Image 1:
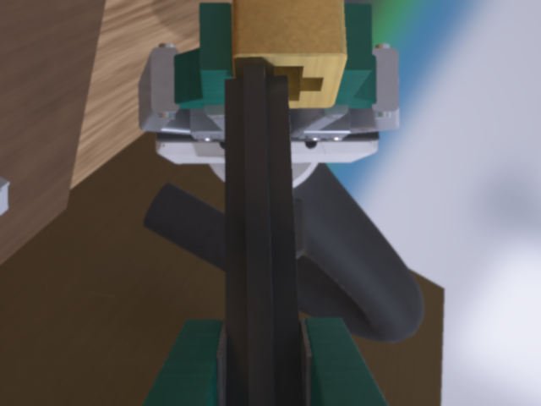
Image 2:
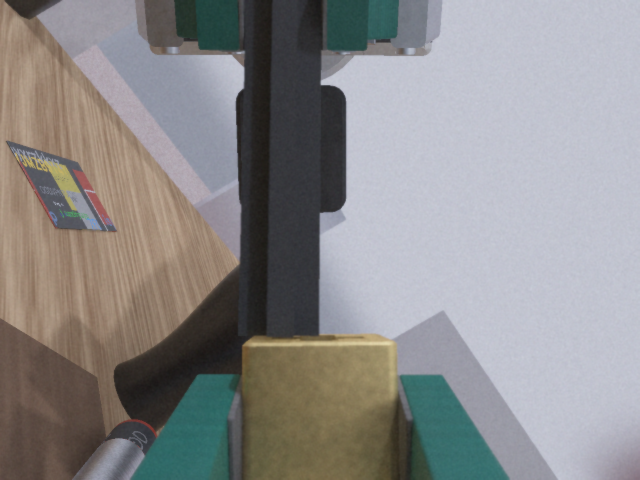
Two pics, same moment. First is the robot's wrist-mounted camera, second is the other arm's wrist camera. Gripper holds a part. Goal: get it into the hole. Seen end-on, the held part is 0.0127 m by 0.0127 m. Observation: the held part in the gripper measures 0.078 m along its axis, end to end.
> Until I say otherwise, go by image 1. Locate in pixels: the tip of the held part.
(256, 82)
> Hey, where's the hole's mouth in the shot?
(287, 84)
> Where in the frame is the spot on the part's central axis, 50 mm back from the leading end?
(263, 336)
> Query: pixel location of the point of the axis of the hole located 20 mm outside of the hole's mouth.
(289, 176)
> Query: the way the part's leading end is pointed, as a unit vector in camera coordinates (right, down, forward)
[-0.03, -0.95, 0.30]
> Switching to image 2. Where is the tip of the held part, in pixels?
(278, 335)
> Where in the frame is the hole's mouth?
(318, 337)
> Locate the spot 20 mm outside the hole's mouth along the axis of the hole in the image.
(317, 211)
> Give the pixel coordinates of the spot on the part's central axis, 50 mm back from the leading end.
(282, 35)
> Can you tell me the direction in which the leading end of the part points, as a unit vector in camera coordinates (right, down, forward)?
[-0.01, 0.99, -0.12]
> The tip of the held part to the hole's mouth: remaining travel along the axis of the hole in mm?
0.3 mm
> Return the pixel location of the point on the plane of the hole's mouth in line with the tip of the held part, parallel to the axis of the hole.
(278, 337)
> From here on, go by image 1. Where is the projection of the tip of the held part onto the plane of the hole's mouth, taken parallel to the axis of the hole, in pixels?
(256, 80)
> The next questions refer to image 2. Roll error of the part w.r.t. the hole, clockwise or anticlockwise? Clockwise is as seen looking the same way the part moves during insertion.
Anticlockwise
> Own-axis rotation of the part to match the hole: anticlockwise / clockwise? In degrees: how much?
Clockwise, 5 degrees
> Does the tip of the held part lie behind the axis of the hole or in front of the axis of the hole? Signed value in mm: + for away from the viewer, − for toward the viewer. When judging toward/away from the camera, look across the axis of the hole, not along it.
1.7
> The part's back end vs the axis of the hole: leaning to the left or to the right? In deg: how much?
Right, 1 degree
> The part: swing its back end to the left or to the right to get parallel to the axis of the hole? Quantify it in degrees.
Left, 1 degree
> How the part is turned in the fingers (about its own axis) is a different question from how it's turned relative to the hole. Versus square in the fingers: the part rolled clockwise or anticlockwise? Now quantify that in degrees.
Anticlockwise, 5 degrees
